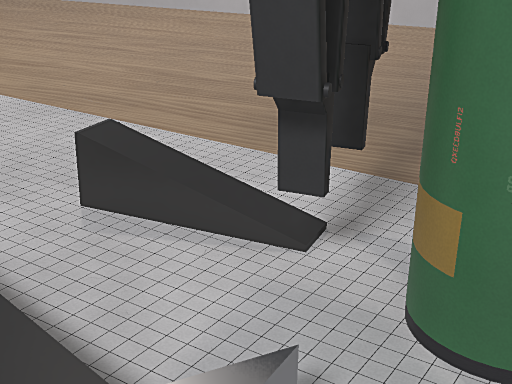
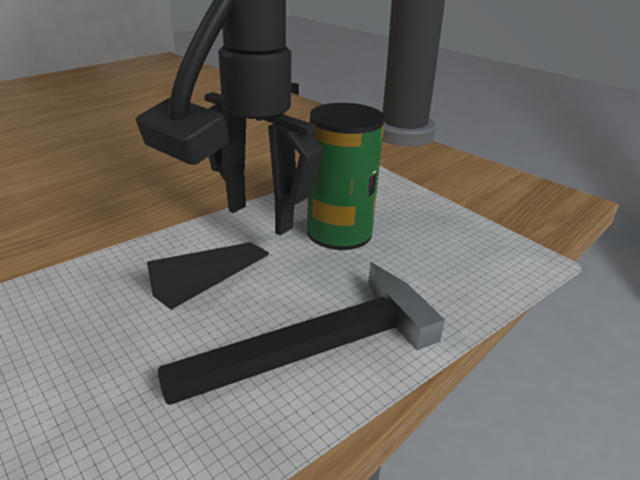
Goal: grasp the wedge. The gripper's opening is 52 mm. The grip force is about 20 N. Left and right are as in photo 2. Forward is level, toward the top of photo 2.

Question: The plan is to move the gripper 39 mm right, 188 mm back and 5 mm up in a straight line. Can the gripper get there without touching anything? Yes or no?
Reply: Yes
